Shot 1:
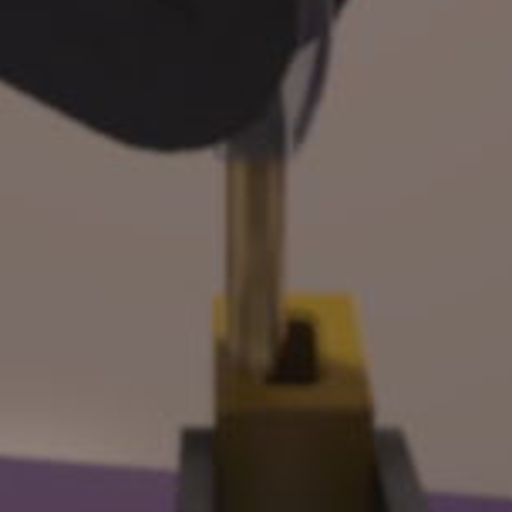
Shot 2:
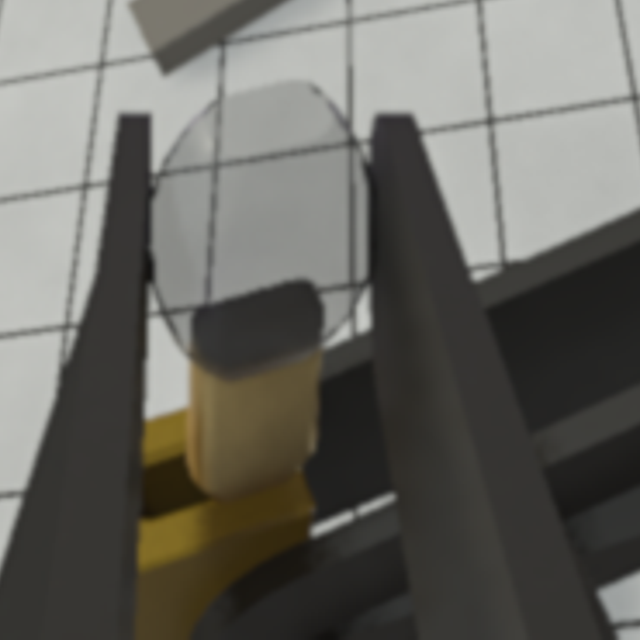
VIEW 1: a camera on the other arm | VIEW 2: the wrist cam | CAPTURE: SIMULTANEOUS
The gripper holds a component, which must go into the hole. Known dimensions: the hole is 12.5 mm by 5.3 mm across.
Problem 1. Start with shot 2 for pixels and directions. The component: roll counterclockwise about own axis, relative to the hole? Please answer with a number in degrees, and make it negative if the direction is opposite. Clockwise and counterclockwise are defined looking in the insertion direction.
0
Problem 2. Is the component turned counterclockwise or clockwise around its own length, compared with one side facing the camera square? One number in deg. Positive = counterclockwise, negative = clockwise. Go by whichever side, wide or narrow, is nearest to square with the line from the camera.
22
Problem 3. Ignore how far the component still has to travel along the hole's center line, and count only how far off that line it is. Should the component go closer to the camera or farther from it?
Farther
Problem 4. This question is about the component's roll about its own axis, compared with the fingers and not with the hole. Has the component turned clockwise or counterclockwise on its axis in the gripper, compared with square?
Counterclockwise
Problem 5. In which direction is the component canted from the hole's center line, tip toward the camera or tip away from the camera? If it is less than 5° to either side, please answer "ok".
ok
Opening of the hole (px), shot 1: (289, 345)
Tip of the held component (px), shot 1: (254, 353)
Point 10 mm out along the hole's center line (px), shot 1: (290, 242)
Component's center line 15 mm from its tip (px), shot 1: (255, 192)
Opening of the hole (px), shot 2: (191, 473)
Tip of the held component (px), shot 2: (249, 477)
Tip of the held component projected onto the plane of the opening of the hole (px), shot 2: (249, 490)
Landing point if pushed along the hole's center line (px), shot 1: (254, 373)
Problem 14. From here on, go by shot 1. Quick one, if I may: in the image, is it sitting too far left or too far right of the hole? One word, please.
left
